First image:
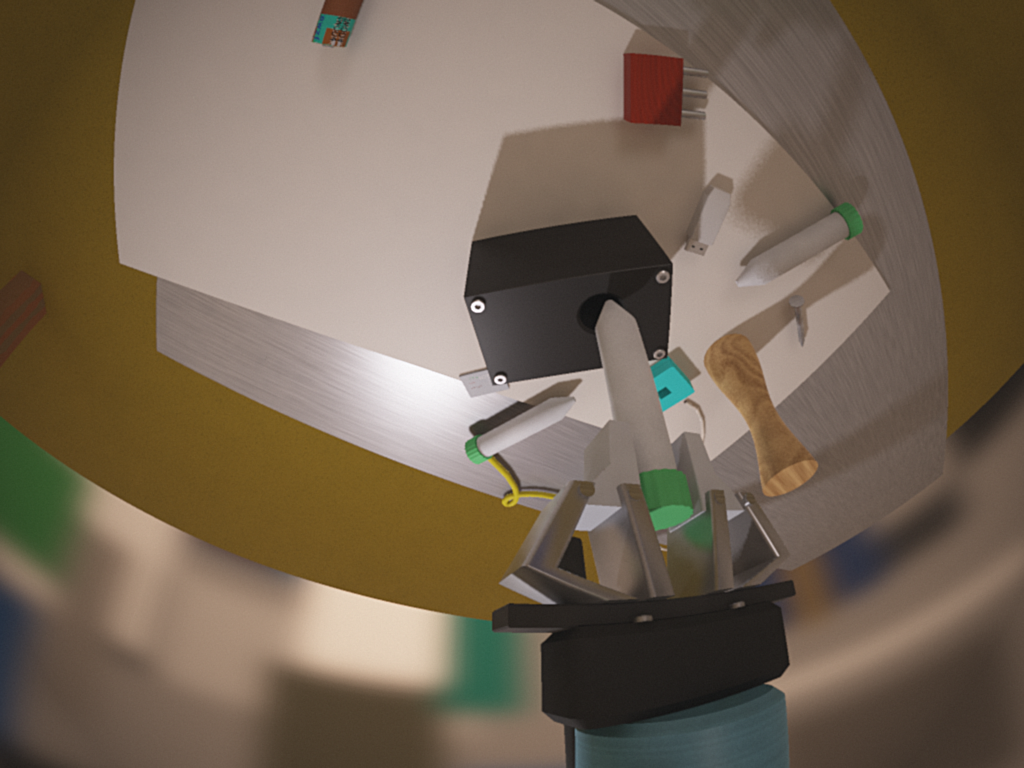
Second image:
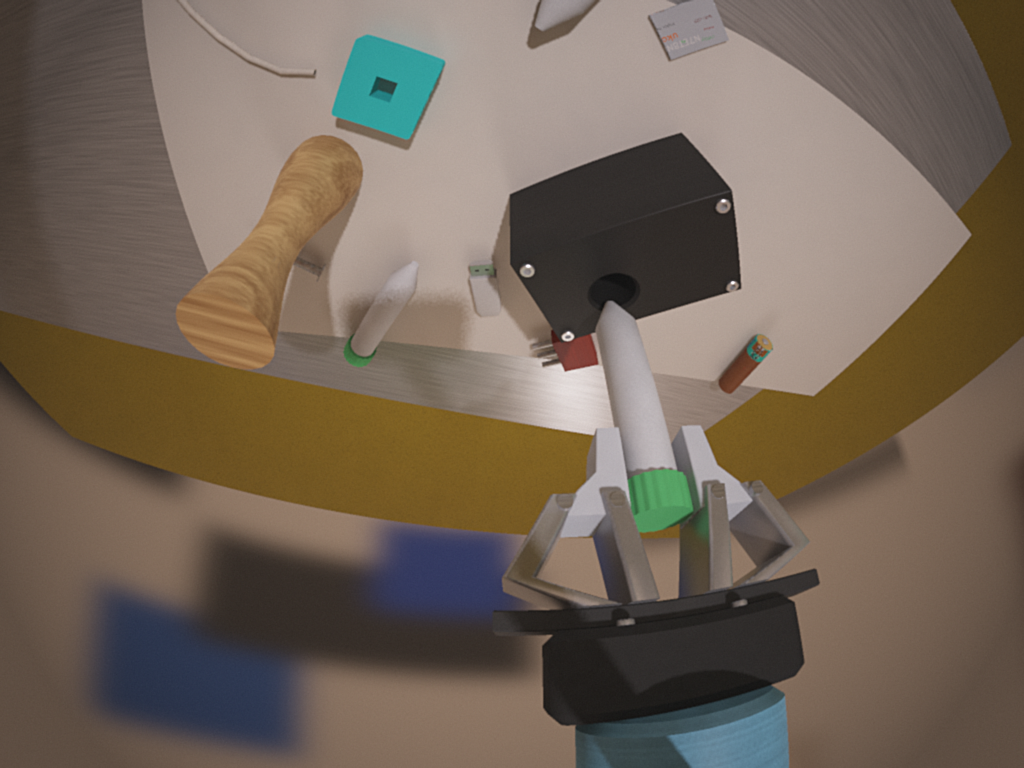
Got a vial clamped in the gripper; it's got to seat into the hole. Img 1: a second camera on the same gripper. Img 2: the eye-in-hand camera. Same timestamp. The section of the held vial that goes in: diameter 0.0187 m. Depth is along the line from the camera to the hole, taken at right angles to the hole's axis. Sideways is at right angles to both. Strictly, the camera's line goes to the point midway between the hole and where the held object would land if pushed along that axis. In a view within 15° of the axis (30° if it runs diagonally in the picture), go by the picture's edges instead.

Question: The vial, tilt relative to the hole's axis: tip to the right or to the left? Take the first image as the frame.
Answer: Right
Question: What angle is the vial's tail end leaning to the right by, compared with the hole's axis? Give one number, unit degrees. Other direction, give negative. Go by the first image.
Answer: -3.5
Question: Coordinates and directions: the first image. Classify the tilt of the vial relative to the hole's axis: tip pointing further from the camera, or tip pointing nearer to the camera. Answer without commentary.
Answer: Nearer
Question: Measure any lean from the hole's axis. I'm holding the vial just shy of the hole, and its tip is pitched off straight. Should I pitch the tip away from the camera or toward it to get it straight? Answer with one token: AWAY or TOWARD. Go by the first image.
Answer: AWAY
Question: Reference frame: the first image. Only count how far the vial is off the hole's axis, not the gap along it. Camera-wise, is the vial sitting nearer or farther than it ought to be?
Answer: nearer
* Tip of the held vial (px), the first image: (609, 303)
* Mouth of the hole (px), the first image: (602, 314)
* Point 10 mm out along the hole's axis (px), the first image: (606, 326)
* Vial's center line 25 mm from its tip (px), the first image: (619, 340)
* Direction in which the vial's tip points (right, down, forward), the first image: [0.00, -0.77, 0.64]
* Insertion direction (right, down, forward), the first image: [-0.02, -0.70, 0.71]
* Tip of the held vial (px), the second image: (609, 304)
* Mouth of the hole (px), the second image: (614, 293)
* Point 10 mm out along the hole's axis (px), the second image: (617, 308)
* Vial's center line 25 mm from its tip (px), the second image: (619, 341)
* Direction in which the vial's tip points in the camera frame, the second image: [0.00, -0.77, 0.64]
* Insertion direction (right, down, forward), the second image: [-0.01, -0.83, 0.56]
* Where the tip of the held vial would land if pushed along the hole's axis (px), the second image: (609, 304)
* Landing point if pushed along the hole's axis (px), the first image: (609, 303)
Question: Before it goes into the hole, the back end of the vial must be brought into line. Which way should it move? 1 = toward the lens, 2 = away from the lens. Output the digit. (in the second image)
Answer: 2
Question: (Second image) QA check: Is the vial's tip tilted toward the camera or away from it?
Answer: The tip is tilted 5.5° away from the camera.
